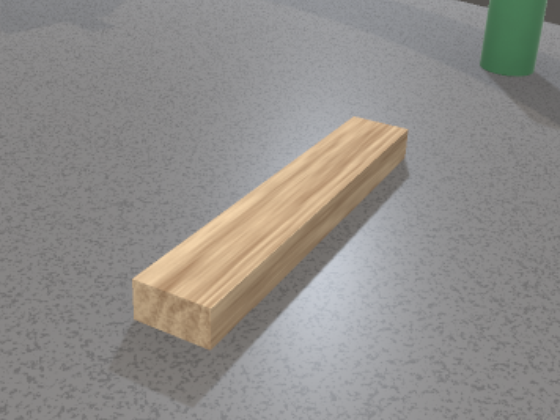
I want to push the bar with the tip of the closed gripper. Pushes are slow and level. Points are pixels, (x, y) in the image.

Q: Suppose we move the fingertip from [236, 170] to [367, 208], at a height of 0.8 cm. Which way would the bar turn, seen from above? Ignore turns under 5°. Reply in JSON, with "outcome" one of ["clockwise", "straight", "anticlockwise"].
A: {"outcome": "clockwise"}
